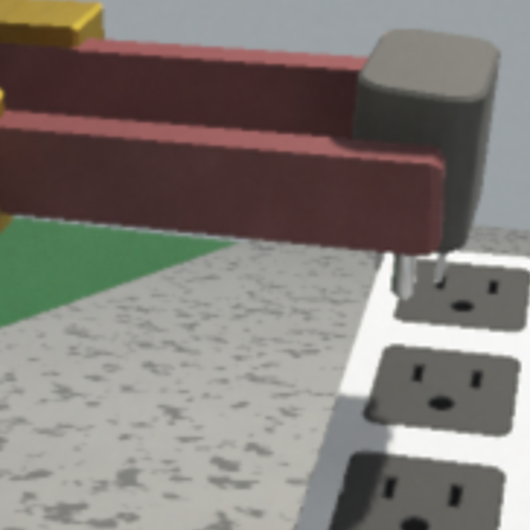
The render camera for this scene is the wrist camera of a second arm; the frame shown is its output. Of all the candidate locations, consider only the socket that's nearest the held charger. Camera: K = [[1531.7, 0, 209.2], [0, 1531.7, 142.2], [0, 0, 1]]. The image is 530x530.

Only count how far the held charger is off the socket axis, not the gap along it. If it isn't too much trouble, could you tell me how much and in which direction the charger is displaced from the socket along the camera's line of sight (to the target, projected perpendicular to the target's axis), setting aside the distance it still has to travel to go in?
7.5 mm toward the camera

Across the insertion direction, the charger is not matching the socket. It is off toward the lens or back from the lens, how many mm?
Toward the lens, 7.5 mm.

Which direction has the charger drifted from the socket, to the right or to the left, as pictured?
It has drifted to the left.

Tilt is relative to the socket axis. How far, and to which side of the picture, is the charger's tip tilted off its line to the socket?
5° to the left

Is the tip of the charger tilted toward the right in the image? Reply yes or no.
no
